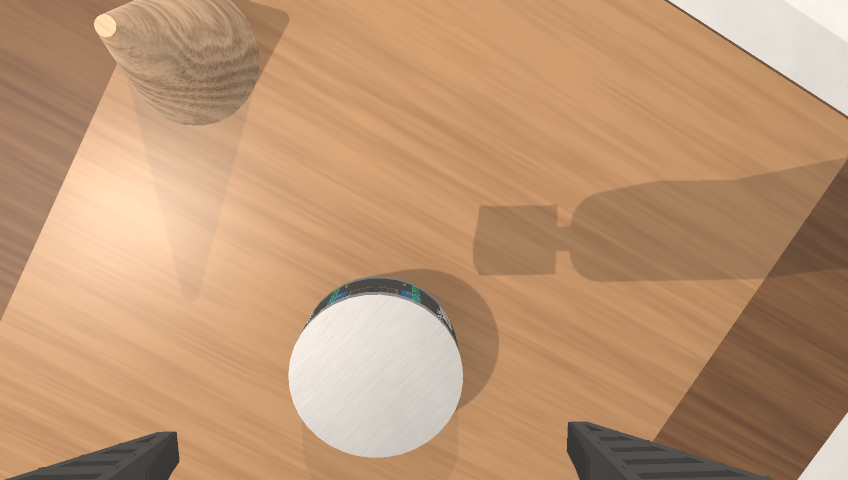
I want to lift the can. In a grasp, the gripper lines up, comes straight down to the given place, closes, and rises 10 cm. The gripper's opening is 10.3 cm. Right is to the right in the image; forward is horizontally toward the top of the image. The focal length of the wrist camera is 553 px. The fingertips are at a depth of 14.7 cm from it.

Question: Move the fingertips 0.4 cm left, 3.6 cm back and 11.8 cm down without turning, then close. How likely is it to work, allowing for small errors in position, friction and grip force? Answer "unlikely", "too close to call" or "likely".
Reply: too close to call
